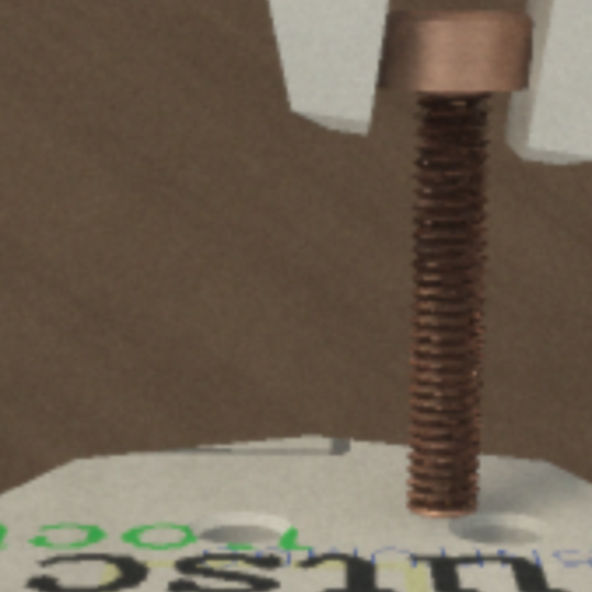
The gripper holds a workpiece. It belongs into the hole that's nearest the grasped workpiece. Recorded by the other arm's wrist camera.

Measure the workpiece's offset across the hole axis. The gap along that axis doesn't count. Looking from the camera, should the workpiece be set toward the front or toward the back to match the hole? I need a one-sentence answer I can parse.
It should be set toward the front.
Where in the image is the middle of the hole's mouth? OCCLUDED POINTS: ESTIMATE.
(500, 528)
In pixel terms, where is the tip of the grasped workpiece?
(442, 508)
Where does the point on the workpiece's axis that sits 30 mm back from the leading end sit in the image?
(455, 39)
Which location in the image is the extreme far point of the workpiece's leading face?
(443, 498)
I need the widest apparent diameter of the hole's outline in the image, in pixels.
84 px
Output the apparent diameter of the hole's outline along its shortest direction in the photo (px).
25 px
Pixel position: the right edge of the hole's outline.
(542, 529)
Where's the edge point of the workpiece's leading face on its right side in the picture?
(478, 509)
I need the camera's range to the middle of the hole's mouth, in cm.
11.3 cm
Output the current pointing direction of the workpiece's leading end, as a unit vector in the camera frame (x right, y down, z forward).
[-0.01, 0.94, 0.33]
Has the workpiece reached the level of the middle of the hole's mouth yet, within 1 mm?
yes
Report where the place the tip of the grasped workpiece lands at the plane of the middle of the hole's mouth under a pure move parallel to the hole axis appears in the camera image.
(442, 515)
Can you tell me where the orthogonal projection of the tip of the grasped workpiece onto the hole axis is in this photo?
(500, 521)
